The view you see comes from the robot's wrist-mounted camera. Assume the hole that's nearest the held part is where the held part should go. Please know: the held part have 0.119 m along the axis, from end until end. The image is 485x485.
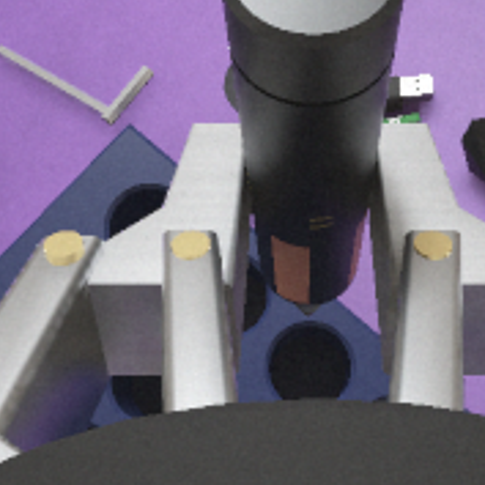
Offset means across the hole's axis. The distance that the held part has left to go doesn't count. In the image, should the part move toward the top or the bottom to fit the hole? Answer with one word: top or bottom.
bottom
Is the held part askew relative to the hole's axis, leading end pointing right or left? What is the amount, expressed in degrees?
0°
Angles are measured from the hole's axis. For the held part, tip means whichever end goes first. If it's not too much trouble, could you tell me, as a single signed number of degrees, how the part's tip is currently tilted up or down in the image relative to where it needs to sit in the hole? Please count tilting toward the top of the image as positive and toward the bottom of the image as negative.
-9°
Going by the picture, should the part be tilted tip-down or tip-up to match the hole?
tip-up
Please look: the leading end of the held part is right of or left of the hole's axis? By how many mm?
0.9 mm left
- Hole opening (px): [310, 367]
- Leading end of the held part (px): [308, 312]
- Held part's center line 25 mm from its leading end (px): [308, 276]
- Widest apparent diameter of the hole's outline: 84 px
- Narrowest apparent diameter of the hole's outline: 82 px
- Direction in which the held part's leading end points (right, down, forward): [0.00, 0.42, 0.91]
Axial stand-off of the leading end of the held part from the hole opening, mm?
Hard to tell from nearly end-on: roughly 29 to 54 mm. A side view would settle it.
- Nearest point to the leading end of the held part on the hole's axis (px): [312, 355]
